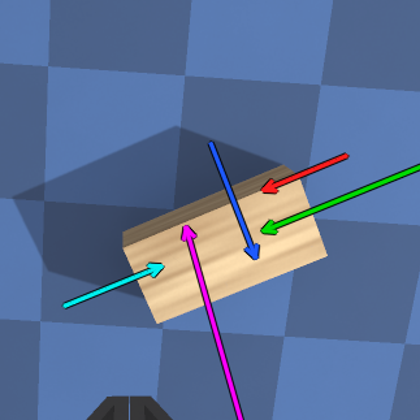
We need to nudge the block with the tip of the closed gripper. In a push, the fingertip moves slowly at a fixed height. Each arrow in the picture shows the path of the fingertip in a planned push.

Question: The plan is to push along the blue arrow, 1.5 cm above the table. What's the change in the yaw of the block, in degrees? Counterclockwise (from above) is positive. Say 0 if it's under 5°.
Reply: -38
